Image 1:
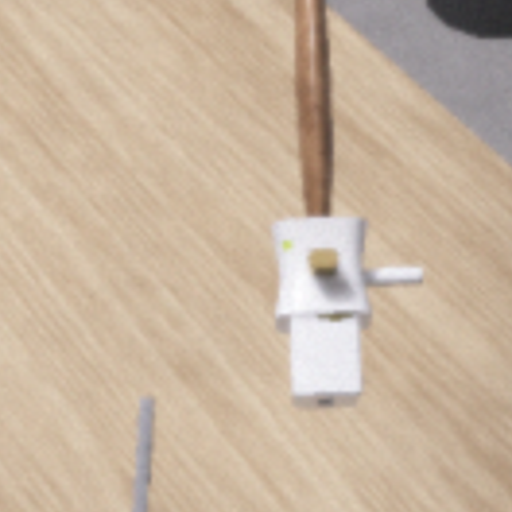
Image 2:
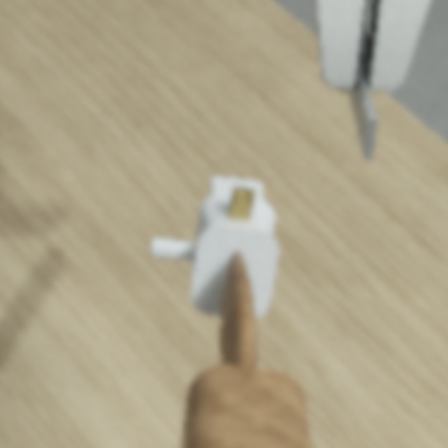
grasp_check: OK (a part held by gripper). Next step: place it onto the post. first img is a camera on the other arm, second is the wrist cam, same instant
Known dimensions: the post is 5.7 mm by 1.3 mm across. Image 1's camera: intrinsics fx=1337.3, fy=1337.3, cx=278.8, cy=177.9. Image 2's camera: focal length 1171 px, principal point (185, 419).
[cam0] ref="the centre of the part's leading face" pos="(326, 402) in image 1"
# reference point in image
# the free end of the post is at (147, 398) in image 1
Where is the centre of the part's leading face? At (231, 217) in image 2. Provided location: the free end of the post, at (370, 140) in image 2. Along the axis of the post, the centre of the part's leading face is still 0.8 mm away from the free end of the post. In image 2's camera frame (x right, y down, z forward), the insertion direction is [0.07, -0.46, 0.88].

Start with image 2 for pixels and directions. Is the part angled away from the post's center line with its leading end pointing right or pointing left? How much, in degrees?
3° left
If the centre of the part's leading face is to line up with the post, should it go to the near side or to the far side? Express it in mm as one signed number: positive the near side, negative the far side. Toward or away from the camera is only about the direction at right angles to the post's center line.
9
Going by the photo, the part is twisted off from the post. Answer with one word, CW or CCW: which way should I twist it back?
CCW
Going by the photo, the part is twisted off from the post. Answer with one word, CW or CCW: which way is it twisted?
CW
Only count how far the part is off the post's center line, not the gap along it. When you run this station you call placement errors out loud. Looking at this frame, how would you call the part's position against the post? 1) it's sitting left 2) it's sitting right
1
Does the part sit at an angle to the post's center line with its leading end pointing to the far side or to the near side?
near side
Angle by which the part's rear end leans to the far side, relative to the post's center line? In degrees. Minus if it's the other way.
6
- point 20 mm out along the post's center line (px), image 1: (160, 189)
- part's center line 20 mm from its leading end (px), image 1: (318, 215)
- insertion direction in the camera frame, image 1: [-0.04, 0.98, -0.20]
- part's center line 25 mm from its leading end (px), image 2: (235, 299)
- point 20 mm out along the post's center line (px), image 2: (381, 181)
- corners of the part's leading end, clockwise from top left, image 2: (211, 176), (261, 181), (249, 256), (201, 251)
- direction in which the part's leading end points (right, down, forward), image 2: [0.01, -0.55, 0.84]
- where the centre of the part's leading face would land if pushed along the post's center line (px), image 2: (231, 215)
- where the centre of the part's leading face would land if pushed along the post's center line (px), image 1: (326, 410)
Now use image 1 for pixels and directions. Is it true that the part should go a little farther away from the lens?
No
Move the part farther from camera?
No
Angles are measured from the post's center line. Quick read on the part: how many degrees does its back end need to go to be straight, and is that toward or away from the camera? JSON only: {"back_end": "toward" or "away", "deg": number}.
{"back_end": "toward", "deg": 5}
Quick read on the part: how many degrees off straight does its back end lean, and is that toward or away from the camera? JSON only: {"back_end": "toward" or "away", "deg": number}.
{"back_end": "away", "deg": 5}
